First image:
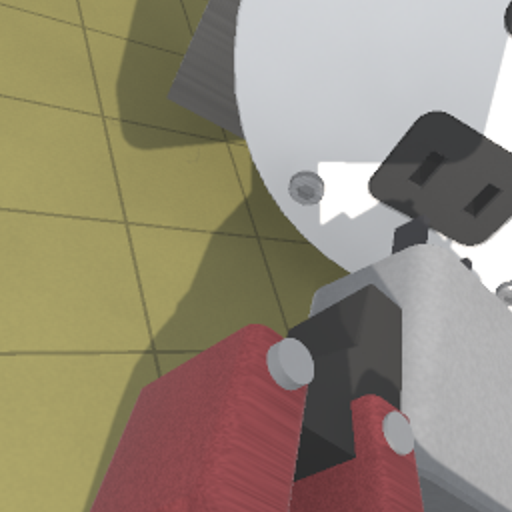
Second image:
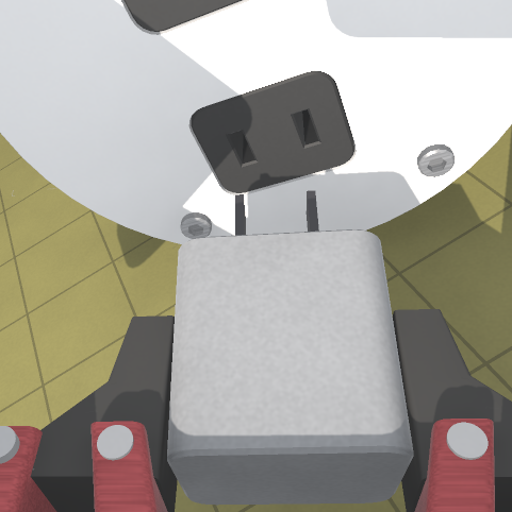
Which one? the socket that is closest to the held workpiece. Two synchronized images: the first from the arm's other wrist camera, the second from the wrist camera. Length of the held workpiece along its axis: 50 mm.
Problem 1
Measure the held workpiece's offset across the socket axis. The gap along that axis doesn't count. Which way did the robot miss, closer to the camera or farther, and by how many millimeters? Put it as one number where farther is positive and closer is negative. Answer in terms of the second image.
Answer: +5.0 mm
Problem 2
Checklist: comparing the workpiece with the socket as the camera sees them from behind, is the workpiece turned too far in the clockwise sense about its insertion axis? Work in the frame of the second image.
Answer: Yes
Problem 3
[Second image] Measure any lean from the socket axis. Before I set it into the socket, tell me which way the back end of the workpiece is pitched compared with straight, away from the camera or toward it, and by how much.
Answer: Away from the camera by 8°
